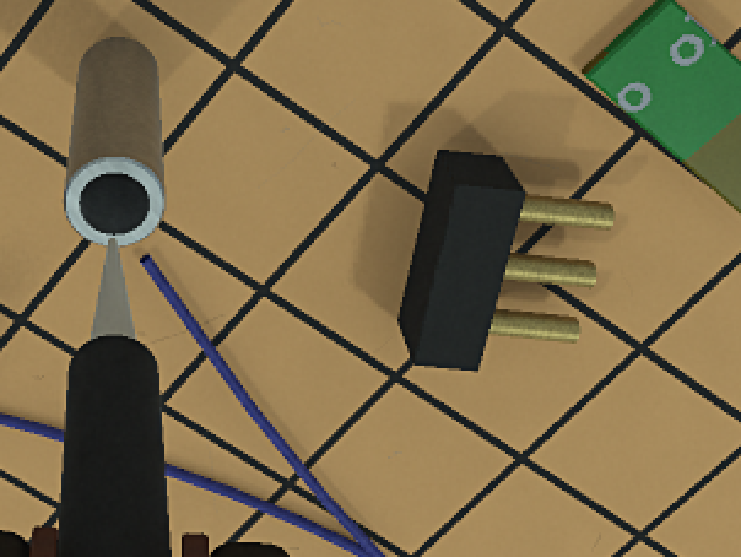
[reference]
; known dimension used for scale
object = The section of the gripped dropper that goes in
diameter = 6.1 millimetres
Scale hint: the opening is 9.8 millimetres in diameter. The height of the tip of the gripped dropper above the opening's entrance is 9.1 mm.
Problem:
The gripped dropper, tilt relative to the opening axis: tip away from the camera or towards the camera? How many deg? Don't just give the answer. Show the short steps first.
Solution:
Tip at (112, 241)
50 mm back along its center line: (114, 521)
If it were straight, that would be at (103, 544)
The difference has a component of 22.7 px towards the camera
At about 8.77 px/mm, that's 22.7 / 8.77 = 2.6 mm
Its back end leans asin(2.6 / 50) = 3° that way, so its tip points away from the camera
Final answer: away, 3°
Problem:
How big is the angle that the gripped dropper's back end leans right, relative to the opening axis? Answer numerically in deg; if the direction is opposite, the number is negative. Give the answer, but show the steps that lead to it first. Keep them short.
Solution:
Tip at (112, 241)
50 mm back along its center line: (114, 521)
If it were straight, that would be at (103, 544)
The difference has a component of 10.0 px right
At about 11.3 px/mm, that's 10.0 / 11.3 = 0.9 mm
Its back end leans asin(0.9 / 50) = 1° that way, so its tip points left
Final answer: 1
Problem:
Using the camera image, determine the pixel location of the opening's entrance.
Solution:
(114, 204)
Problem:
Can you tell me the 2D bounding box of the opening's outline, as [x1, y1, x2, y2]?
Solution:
[79, 172, 149, 234]
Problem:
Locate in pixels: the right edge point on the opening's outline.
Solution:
(149, 205)
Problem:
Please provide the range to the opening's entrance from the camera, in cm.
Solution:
15.7 cm
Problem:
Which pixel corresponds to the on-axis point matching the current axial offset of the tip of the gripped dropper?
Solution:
(113, 239)
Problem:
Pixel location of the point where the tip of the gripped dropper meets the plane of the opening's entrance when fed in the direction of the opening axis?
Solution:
(113, 206)
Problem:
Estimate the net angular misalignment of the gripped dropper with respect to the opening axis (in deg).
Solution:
3°
